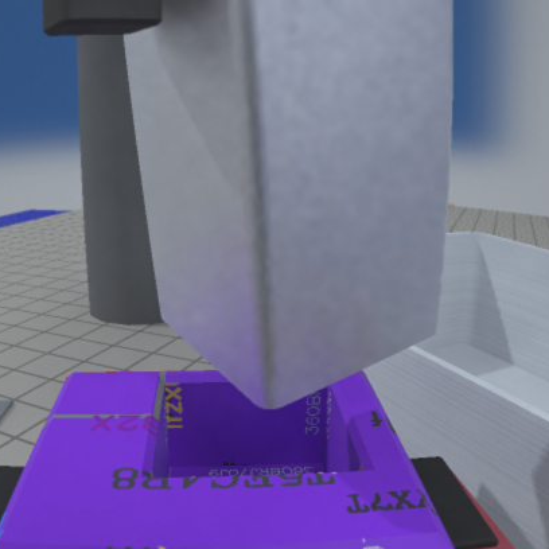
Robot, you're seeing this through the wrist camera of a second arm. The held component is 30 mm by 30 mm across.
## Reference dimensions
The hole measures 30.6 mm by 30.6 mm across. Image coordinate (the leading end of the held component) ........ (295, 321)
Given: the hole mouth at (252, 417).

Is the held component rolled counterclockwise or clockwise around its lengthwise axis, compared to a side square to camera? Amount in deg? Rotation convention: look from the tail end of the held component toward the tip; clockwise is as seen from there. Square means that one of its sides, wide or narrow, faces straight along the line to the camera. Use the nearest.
Counterclockwise, 35°
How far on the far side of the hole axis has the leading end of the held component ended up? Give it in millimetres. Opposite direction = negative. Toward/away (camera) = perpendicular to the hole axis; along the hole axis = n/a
-4.5
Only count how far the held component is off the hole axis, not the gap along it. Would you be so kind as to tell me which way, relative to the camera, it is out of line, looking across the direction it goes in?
Toward the camera
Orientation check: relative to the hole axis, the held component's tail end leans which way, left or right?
Left
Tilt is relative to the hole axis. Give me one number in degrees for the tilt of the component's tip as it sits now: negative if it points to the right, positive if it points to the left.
-3°
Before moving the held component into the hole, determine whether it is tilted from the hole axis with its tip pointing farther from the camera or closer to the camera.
Farther
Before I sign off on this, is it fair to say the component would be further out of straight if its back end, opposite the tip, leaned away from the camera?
No
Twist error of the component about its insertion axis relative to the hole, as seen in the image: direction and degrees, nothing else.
counterclockwise 29°
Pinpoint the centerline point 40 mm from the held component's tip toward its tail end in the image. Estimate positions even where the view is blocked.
(281, 31)
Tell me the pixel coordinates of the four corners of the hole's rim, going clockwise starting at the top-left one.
(164, 377), (328, 373), (365, 465), (149, 472)
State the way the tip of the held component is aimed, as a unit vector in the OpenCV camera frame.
[0.08, 0.87, 0.50]
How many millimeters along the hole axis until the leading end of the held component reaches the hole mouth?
18.3 mm
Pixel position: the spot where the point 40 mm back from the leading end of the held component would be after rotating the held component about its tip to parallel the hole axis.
(300, 33)
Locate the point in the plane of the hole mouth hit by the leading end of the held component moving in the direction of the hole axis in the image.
(290, 432)
